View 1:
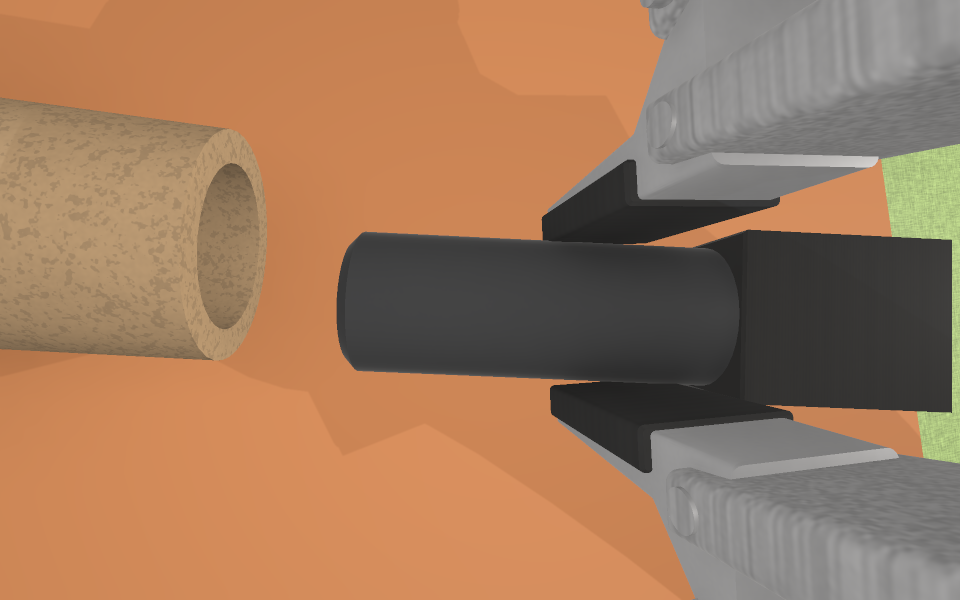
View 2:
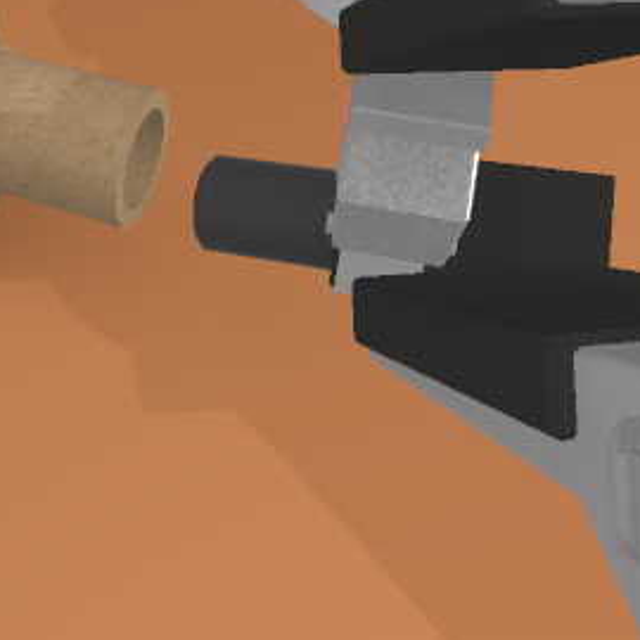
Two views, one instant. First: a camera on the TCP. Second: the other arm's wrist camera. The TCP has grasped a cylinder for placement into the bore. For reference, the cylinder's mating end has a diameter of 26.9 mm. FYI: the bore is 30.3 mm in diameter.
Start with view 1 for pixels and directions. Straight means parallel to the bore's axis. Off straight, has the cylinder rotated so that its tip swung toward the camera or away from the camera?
Away from the camera

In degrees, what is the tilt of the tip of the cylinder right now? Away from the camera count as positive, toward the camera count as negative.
+9°

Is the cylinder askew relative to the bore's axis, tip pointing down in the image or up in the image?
down

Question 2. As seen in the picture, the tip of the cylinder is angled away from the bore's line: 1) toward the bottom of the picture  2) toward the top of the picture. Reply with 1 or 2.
1

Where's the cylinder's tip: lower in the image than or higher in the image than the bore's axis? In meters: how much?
0.0081 m lower
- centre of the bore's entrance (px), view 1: [233, 247]
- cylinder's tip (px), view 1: [353, 300]
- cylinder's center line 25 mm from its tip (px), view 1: [481, 306]
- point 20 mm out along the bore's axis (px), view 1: [345, 258]
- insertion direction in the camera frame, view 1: [-0.98, -0.08, -0.18]
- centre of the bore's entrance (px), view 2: [144, 159]
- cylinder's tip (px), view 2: [207, 201]
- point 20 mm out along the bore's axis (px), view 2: [209, 176]
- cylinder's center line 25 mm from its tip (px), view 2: [293, 214]
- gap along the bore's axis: 0.0222 m
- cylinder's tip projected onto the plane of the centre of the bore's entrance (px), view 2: [134, 181]
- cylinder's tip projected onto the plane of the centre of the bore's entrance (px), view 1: [230, 291]

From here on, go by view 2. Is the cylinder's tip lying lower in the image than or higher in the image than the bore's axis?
lower
